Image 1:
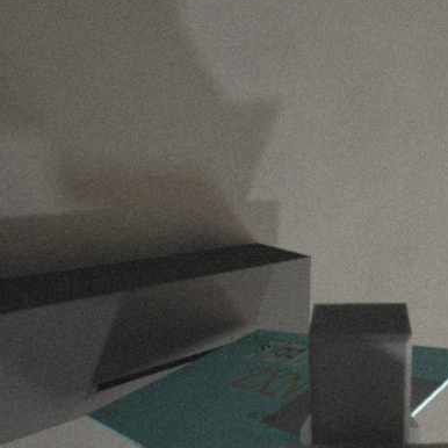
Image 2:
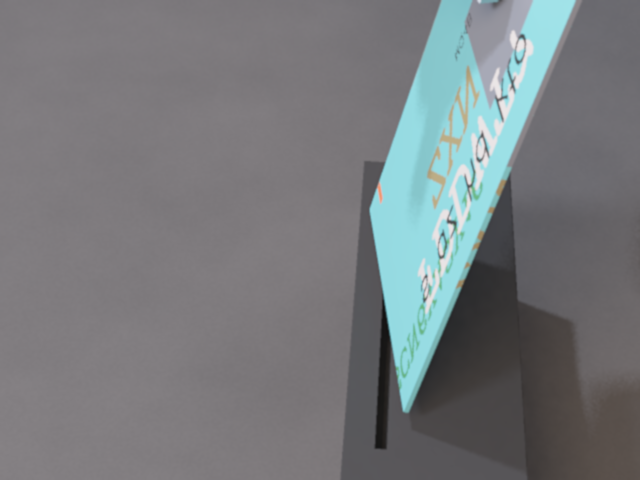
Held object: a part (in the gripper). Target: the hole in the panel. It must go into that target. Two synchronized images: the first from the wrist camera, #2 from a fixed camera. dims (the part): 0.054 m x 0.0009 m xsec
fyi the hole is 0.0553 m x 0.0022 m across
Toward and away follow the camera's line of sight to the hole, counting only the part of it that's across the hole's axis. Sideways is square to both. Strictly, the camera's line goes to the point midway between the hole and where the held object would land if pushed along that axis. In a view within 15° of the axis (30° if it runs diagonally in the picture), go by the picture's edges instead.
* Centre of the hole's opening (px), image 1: (193, 357)
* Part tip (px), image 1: (184, 367)
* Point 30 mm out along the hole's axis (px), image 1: (247, 392)
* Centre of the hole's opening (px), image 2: (386, 337)
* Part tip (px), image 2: (387, 304)
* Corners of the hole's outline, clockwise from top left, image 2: (385, 242), (395, 243), (387, 448), (374, 447)
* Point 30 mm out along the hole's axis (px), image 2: (395, 214)
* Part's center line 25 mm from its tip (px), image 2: (424, 205)
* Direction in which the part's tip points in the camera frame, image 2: [-0.23, 0.73, 0.64]
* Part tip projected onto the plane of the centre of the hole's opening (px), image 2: (386, 318)
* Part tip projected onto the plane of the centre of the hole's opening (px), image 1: (178, 363)
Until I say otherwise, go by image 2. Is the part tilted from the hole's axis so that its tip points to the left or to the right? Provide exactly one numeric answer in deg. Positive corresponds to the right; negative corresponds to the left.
-12
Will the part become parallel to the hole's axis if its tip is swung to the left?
No
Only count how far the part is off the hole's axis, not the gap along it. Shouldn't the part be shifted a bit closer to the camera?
Yes
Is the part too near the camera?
No
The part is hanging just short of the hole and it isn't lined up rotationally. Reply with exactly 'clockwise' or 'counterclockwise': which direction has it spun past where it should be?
counterclockwise
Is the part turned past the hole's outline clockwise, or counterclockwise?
counterclockwise
